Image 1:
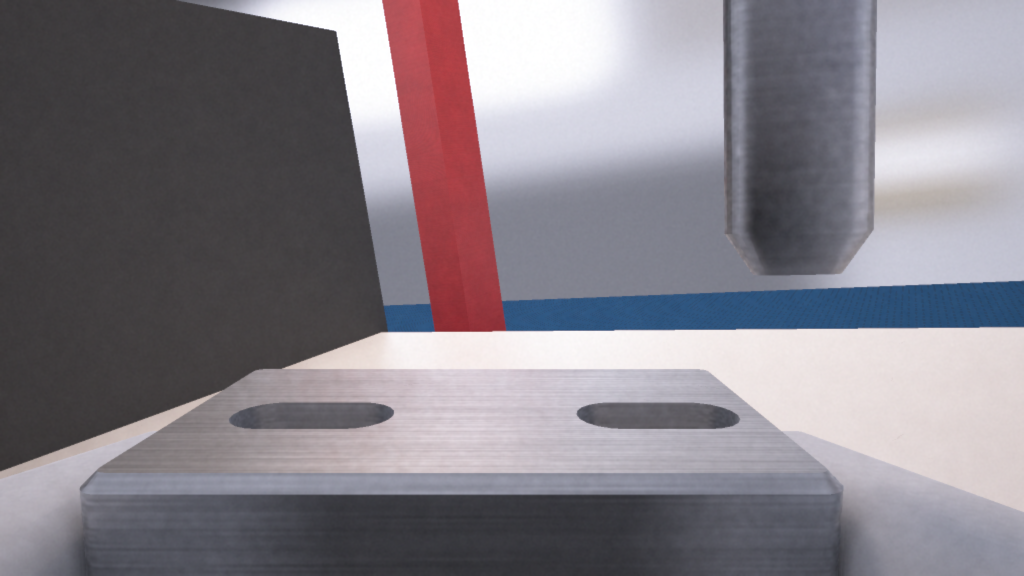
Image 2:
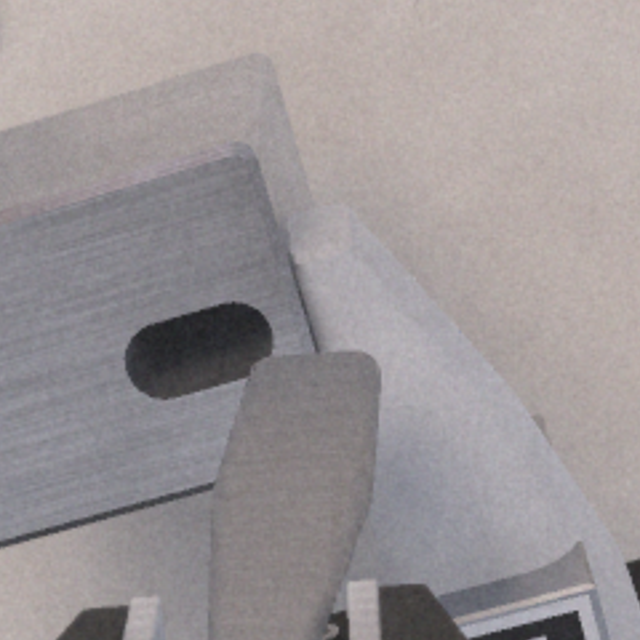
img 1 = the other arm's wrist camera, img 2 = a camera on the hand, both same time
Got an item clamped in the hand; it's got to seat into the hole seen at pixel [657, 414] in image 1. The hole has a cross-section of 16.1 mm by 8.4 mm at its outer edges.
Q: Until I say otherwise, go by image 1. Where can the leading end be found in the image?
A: (796, 273)
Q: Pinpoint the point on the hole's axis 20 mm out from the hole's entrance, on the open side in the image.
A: (662, 214)
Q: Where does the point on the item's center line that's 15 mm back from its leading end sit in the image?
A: (797, 113)
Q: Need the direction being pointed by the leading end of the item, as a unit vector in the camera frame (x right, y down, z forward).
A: [0.04, 1.00, 0.09]
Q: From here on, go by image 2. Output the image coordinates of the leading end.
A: (316, 369)
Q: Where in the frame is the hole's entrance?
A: (198, 351)
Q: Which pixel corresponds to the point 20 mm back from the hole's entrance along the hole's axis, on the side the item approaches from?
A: (187, 405)
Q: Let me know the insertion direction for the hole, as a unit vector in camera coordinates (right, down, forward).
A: [0.05, -0.36, 0.93]
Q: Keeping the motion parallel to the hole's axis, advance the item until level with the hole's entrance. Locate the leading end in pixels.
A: (317, 333)
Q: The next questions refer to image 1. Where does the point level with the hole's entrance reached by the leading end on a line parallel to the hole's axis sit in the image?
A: (788, 420)
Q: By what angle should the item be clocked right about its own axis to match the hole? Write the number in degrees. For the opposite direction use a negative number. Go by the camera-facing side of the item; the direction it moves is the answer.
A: 11
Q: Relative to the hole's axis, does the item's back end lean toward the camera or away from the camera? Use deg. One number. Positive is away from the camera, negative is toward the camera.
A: 1
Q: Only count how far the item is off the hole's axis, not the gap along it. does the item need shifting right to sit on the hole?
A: no
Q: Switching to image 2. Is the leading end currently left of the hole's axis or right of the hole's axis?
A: Right
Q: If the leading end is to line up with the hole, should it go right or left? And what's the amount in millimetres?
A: 12.4 mm left
